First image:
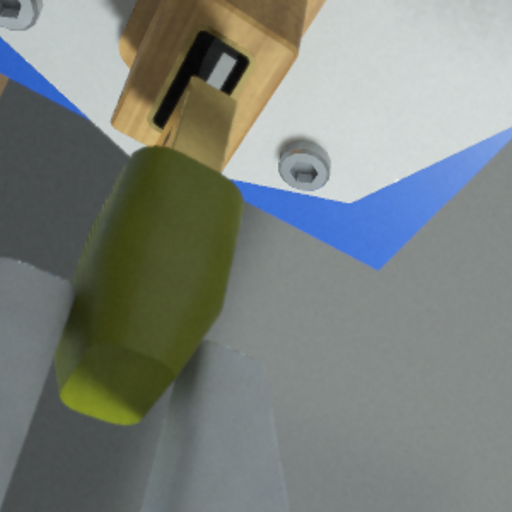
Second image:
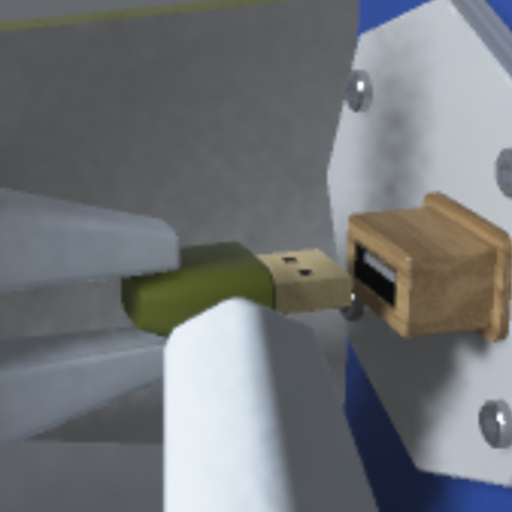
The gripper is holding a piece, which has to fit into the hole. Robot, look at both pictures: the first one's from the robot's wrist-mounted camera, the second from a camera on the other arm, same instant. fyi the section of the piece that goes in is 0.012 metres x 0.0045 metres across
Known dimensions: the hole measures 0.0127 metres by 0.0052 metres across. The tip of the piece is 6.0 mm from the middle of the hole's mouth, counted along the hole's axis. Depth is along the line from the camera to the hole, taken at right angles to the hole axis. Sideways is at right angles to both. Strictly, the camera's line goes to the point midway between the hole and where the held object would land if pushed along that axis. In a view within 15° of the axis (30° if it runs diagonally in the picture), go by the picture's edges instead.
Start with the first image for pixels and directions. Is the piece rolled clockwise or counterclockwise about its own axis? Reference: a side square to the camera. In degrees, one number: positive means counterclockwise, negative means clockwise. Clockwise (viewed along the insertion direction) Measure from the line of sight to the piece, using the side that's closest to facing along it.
-10
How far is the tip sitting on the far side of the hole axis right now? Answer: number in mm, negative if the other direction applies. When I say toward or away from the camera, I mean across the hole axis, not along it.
0.1
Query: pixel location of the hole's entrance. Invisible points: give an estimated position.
[199, 92]
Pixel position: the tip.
[191, 132]
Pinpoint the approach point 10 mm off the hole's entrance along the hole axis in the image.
[180, 157]
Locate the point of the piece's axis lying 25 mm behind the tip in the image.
[130, 336]
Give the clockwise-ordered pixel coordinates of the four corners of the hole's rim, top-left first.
[200, 27], [252, 59], [198, 148], [150, 122]
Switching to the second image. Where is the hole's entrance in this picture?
[374, 274]
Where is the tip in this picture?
[335, 277]
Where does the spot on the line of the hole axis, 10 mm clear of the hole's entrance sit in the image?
[308, 281]
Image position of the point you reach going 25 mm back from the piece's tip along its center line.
[164, 296]
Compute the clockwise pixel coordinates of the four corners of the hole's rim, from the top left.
[356, 242], [396, 272], [394, 308], [354, 276]
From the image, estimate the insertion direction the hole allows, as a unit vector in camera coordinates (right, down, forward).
[0.98, -0.09, 0.20]
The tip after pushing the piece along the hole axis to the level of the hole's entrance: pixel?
[375, 272]
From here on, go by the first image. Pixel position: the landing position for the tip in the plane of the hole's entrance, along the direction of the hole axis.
[202, 94]
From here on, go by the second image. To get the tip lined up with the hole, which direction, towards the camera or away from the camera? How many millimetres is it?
Away, 0.2 mm
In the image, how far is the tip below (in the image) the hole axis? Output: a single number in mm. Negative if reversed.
-0.2
